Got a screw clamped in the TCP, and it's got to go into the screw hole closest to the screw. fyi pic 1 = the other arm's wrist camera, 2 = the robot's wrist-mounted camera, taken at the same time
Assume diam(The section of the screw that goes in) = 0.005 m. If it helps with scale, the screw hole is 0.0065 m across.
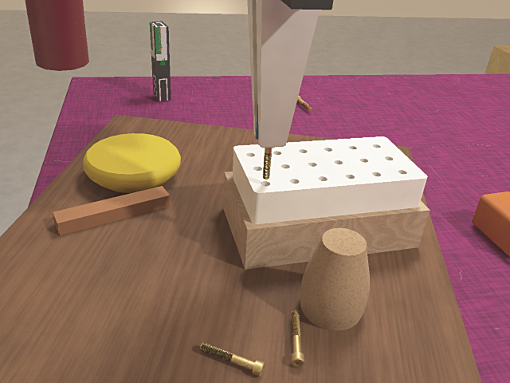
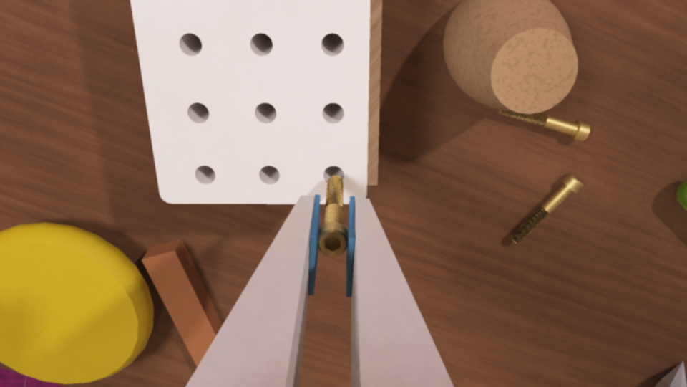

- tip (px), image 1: x=266, y=177
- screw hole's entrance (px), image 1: x=265, y=183
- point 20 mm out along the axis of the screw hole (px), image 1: x=267, y=156
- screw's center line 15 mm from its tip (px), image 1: x=267, y=157
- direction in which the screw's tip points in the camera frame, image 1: [-0.06, 0.84, 0.54]
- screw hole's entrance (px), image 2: x=333, y=175
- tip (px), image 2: x=335, y=182
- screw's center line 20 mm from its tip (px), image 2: x=334, y=212
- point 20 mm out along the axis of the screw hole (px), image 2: x=331, y=203
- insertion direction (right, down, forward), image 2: [0.01, -0.43, 0.90]
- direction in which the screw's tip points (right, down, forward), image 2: [0.01, -0.43, 0.90]
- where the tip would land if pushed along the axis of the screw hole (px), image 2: x=335, y=175
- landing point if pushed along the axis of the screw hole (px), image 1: x=265, y=184
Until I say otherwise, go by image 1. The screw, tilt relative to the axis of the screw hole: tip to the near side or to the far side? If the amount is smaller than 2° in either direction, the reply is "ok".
ok
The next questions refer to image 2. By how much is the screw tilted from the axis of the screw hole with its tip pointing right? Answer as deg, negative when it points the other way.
0
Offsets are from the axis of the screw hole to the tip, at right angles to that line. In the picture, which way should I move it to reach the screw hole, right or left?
left
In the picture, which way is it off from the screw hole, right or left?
right
